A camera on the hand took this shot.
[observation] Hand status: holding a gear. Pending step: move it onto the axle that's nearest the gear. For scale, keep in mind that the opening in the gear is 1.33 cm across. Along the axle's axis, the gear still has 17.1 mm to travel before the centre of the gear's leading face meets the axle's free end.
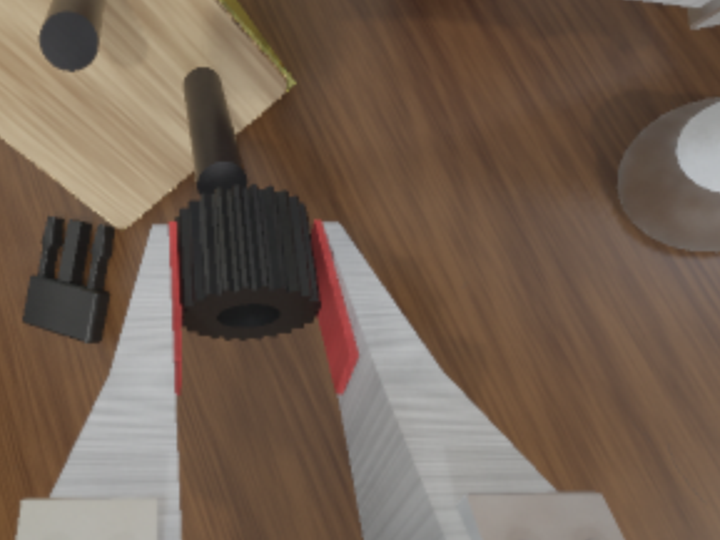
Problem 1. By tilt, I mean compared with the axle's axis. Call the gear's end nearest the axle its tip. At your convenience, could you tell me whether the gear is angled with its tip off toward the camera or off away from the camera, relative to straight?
Toward
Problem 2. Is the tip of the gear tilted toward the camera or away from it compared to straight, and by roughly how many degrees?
Toward the camera, 24°
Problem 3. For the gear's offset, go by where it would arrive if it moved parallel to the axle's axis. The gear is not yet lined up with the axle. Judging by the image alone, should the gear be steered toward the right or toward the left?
Toward the left
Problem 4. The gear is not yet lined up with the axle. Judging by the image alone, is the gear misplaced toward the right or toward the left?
Toward the right
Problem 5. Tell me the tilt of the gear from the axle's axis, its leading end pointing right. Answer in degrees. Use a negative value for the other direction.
6
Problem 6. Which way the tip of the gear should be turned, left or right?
It should be turned to the left.
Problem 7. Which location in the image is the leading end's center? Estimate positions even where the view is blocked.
[240, 221]
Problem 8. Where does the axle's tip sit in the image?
[222, 184]
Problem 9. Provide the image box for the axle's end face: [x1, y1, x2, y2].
[196, 161, 247, 205]
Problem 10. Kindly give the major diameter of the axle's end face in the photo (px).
51 px
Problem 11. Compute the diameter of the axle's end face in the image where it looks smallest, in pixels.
43 px
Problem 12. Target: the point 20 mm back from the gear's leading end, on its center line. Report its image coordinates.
[247, 302]
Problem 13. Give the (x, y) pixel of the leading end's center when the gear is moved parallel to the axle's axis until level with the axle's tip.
[231, 182]
